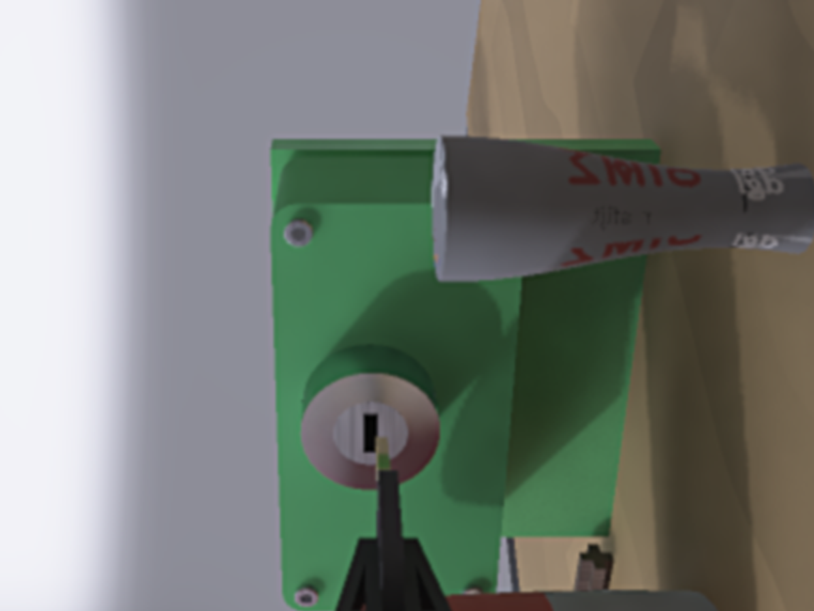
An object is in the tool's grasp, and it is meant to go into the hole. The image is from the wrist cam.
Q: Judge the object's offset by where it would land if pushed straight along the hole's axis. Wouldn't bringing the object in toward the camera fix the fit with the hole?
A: No
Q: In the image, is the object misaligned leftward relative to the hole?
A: No
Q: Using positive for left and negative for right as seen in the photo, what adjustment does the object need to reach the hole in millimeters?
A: +2.1 mm
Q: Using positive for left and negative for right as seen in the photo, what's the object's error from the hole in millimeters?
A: -2.1 mm
